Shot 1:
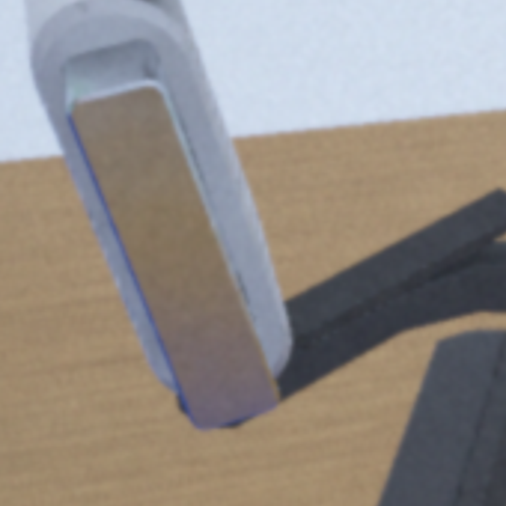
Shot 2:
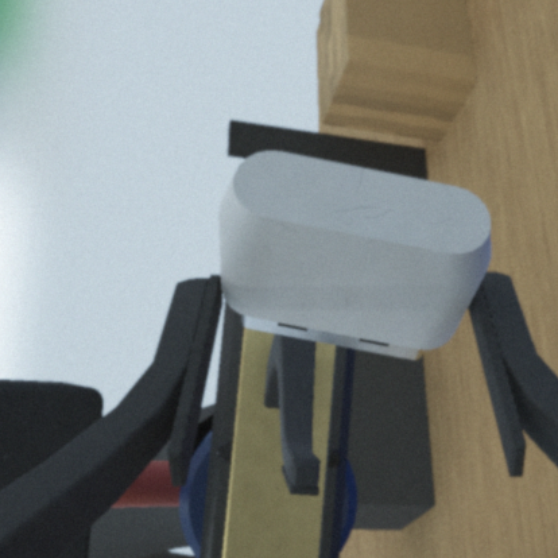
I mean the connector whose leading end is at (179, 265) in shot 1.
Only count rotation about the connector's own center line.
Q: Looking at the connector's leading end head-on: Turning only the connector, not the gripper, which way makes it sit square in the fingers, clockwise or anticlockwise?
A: Clockwise
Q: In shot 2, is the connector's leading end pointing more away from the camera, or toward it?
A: Away
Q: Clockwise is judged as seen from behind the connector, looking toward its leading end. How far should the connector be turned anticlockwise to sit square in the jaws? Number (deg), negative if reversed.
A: 10
